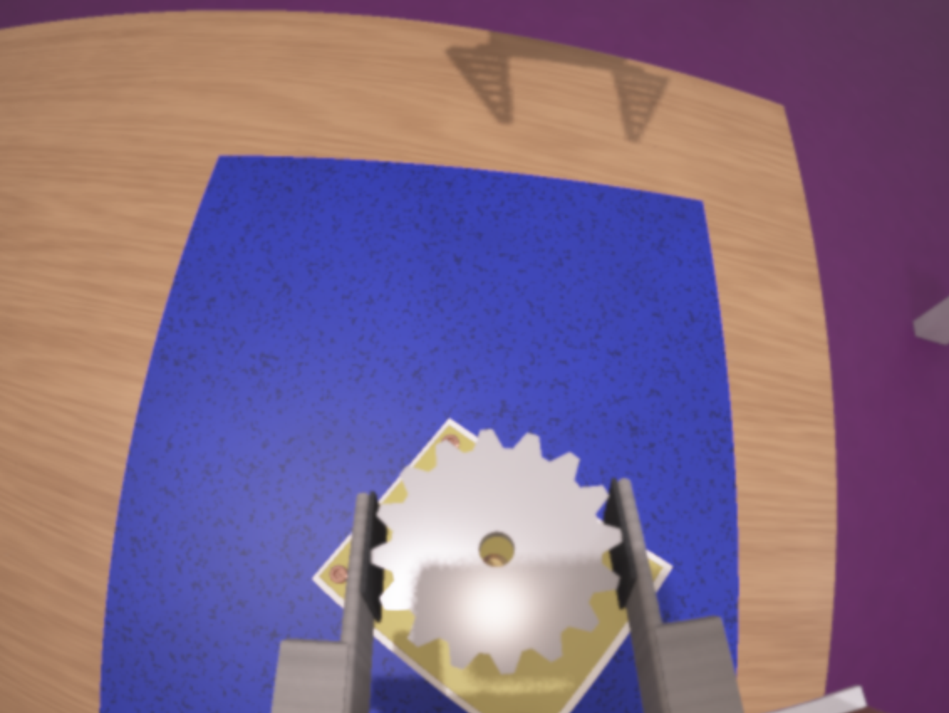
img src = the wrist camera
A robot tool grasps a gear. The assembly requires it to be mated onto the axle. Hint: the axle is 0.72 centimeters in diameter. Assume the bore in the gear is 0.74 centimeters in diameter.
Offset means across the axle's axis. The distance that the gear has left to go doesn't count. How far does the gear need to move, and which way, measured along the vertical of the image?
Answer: 1.5 mm toward the bottom

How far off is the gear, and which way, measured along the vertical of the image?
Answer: 1.5 mm toward the top

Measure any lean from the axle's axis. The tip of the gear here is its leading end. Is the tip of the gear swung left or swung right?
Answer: It's swung left.

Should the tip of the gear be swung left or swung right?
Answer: It should be swung right.

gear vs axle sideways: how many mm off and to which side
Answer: 1.6 mm, right

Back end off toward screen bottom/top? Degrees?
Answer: Toward screen bottom, 6°
